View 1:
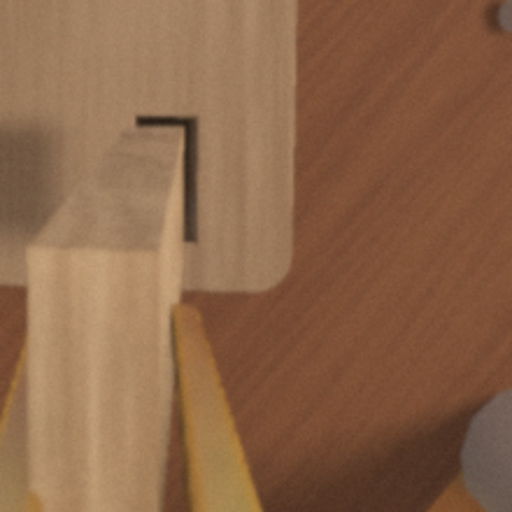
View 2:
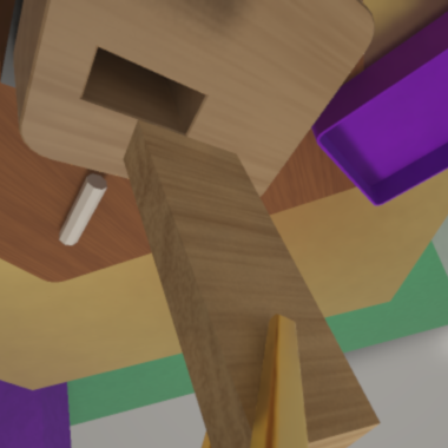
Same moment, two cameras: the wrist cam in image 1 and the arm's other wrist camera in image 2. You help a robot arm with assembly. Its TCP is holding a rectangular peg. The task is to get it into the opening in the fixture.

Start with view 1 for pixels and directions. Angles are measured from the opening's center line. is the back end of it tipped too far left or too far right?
left
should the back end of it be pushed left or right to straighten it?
right
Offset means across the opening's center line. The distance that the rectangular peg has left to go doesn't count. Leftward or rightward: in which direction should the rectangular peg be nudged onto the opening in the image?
Rightward
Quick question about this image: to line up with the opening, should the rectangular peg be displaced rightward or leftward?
It should be displaced rightward.
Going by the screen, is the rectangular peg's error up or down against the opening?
The error is up on the screen.
